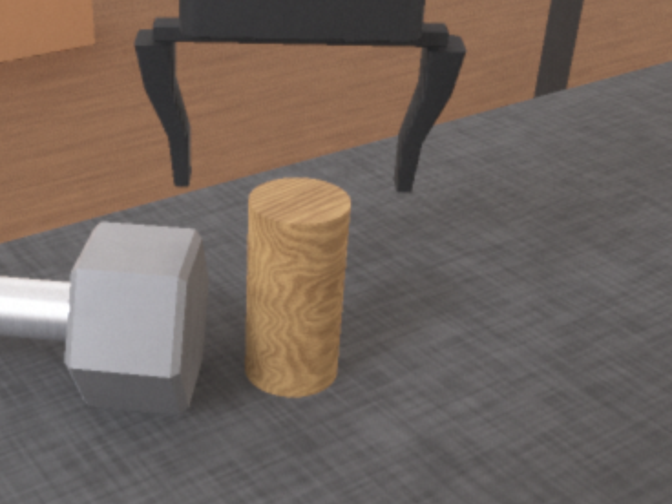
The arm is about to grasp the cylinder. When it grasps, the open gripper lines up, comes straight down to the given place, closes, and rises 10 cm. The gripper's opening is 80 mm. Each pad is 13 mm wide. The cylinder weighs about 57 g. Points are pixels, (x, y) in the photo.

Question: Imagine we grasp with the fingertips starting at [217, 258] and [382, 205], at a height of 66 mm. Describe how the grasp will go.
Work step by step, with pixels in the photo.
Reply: Way in: clear.
The fingers overlap it by 14 mm from their tips.
Width at the pads: 38 mm
Once gripped, the pads press on it head-on.
Weight: about 57 g
Center of mass: [295, 288], 0 mm horizontally from the middle of where it's gripped
The pads can hold that.
Answer: It's held firmly, and lifts cleanly.
